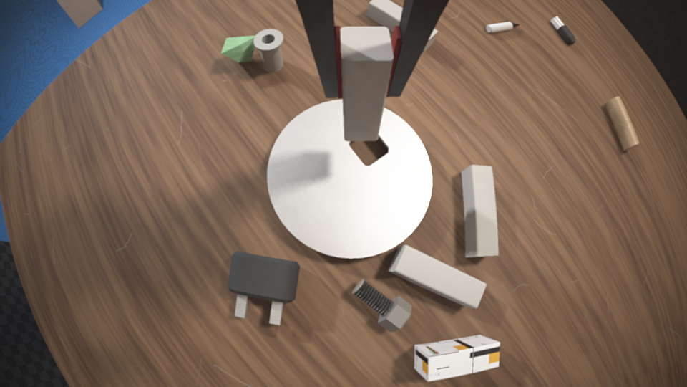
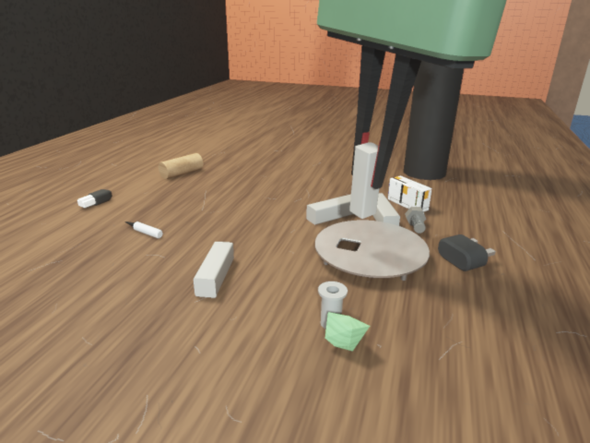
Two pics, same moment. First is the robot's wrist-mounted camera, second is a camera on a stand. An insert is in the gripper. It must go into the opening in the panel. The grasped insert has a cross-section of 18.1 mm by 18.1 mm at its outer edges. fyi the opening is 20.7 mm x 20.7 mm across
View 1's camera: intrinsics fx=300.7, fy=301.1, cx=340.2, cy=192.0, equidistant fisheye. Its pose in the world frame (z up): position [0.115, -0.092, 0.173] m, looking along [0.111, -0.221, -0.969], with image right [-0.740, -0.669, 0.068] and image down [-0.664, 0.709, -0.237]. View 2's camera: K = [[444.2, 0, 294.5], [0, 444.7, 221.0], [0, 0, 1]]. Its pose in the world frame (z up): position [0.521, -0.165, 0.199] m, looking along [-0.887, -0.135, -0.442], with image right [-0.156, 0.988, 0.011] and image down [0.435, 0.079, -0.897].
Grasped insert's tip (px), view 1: (360, 126)
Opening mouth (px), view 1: (369, 146)
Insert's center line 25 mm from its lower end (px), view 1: (362, 99)
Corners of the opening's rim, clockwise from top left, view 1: (347, 142), (372, 127), (390, 150), (366, 167)
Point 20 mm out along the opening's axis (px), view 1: (374, 134)
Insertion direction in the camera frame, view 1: [-0.07, 0.24, 0.97]
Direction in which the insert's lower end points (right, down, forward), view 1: [0.02, 0.29, 0.96]
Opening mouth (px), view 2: (348, 244)
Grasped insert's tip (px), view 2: (362, 211)
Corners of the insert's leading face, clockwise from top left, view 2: (348, 210), (363, 204), (377, 213), (362, 219)
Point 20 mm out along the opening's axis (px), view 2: (350, 225)
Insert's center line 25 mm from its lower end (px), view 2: (365, 187)
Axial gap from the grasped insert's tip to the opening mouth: 38.3 mm
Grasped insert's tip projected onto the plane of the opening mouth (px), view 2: (359, 248)
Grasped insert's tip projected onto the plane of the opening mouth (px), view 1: (352, 152)
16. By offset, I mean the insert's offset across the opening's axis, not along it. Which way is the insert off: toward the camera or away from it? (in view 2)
Toward the camera, 5.6 mm.
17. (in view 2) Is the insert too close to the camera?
Yes.
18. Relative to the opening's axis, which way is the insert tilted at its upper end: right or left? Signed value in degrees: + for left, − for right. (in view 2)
-1.1
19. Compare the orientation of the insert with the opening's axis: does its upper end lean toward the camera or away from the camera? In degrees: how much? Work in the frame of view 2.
Toward, 5.9°
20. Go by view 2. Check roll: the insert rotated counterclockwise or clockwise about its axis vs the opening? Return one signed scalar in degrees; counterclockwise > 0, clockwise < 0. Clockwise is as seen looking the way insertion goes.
-35.0
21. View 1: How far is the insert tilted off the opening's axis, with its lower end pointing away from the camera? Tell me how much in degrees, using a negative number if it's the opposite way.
-1.3
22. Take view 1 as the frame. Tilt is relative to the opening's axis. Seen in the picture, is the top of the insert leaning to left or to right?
left
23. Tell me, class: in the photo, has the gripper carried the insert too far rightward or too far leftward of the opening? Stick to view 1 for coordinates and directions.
It has carried it too far leftward.
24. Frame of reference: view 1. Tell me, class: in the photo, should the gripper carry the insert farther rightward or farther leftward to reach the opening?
It should carry it farther rightward.
